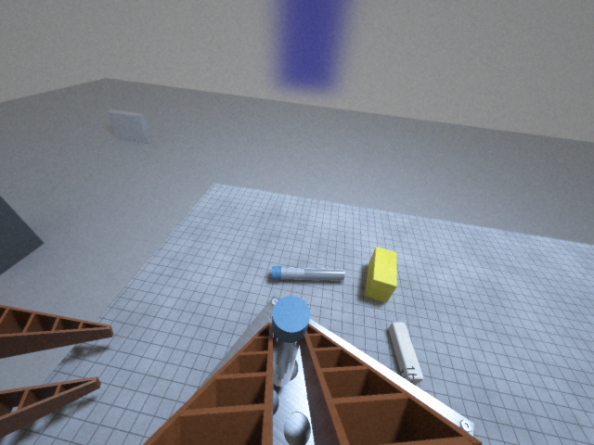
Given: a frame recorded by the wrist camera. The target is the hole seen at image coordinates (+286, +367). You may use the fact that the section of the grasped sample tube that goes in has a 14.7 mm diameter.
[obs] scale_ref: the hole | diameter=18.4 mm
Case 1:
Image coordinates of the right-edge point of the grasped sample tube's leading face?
(289, 376)
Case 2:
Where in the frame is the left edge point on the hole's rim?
(275, 366)
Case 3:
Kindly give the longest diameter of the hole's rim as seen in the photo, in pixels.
26 px
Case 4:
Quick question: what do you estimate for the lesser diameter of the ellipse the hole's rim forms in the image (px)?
23 px
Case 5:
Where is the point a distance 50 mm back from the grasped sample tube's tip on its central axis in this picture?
(285, 347)
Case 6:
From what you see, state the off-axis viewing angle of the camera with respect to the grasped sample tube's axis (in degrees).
16°
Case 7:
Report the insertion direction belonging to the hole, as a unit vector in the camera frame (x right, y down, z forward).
[-0.08, 0.75, 0.66]
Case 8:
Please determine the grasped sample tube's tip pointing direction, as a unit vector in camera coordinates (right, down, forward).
[-0.10, 0.75, 0.66]
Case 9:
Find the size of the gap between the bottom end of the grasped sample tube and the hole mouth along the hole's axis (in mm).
13 mm
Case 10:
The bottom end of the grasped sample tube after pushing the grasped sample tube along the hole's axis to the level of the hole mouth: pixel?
(280, 380)
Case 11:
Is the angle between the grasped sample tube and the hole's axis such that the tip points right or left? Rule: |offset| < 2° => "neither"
neither
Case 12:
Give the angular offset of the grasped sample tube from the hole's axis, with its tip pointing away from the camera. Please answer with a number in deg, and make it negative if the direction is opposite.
0
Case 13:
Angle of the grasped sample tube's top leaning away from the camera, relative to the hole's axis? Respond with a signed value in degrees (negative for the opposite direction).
0
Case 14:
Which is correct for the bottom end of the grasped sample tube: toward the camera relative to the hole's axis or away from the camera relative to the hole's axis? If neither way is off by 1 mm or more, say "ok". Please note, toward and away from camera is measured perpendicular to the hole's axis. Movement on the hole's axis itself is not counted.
toward
